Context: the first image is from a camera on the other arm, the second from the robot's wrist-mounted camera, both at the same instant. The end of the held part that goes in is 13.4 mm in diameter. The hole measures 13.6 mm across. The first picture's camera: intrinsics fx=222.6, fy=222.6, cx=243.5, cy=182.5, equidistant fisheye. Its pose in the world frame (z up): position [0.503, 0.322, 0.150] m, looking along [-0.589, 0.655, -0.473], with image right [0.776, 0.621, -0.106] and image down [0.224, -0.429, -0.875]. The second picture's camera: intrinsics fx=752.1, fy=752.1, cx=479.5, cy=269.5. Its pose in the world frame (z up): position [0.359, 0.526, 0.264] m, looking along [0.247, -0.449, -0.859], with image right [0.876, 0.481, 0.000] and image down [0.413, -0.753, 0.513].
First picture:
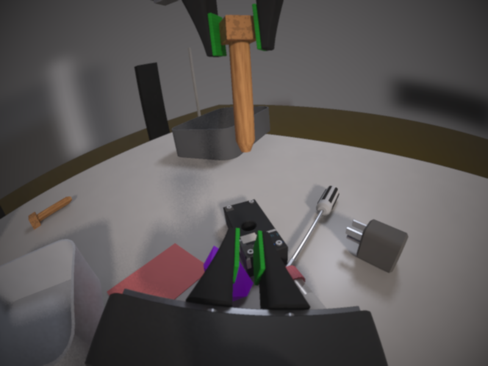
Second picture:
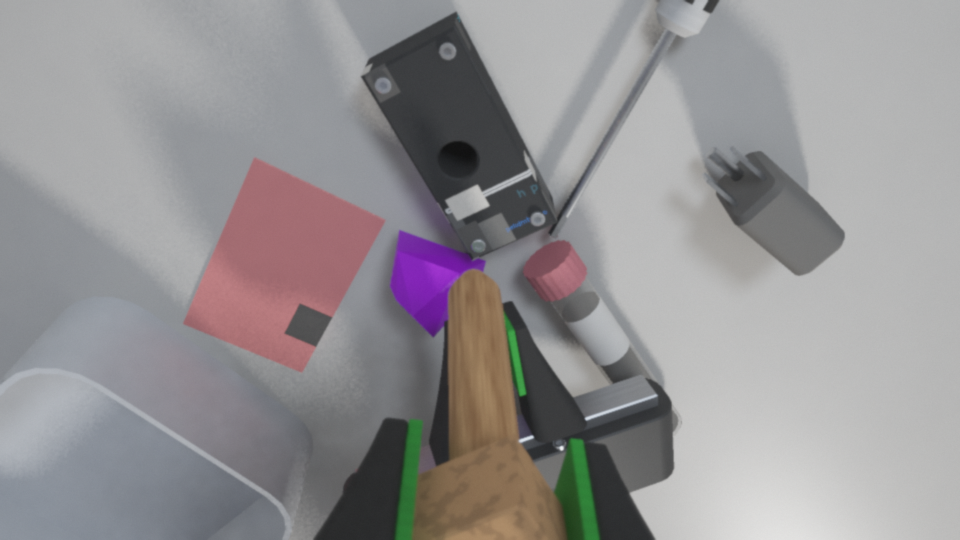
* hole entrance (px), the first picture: (248, 225)
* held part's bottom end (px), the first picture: (245, 150)
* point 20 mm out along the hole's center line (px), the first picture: (246, 207)
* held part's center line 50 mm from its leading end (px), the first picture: (241, 79)
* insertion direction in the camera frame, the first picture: [0.11, 0.87, 0.47]
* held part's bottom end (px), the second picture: (473, 280)
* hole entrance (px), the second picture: (457, 160)
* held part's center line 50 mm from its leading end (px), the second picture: (481, 402)
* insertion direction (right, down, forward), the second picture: [0.00, -0.51, 0.86]
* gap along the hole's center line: 71 mm
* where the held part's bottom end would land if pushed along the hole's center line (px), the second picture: (475, 172)
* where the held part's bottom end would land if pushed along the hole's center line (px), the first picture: (254, 228)

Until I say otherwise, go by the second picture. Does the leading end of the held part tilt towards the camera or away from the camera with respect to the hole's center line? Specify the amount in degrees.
away, 2°

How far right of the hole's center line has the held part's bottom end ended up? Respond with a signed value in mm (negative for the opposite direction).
6

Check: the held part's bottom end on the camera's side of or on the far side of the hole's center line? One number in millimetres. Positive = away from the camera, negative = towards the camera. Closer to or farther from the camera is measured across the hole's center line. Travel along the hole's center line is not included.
4

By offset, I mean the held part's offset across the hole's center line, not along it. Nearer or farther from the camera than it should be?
farther

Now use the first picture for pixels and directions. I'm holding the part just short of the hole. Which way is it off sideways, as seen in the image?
Right.

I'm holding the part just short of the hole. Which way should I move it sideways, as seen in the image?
Left.
